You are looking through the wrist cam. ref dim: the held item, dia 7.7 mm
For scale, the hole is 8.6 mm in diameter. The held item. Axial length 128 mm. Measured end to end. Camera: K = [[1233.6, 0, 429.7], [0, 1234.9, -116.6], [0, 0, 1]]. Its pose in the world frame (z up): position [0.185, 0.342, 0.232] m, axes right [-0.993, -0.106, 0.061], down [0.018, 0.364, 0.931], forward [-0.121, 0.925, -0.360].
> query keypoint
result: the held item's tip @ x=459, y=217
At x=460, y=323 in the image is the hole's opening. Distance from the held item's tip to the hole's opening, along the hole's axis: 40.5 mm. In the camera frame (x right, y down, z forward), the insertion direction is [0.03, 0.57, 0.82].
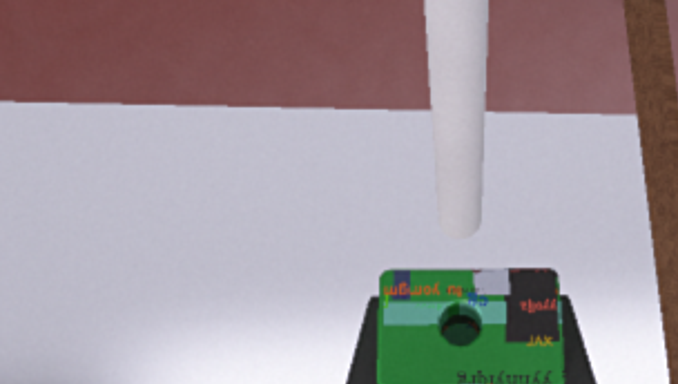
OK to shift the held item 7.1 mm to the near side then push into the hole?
No. Swing the held item's tail end 2 degrees to the far side, pivoting on its tip. Then make that move, and push it straight in.
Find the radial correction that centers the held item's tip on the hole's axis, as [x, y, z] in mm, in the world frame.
[0.8, -1.6, 6.9]
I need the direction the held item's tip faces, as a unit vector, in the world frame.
[-0.12, 0.97, 0.20]
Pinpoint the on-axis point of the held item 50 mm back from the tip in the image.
x=458, y=107
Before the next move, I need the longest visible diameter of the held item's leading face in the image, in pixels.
43 px
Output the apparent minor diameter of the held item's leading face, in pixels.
43 px
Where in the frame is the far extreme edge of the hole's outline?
x=460, y=301
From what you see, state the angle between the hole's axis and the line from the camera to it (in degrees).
15 degrees
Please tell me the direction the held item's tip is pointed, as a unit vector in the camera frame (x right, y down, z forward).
[0.03, 0.54, 0.84]
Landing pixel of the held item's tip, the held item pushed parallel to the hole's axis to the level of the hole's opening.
x=460, y=287
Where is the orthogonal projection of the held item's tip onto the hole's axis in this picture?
x=459, y=257
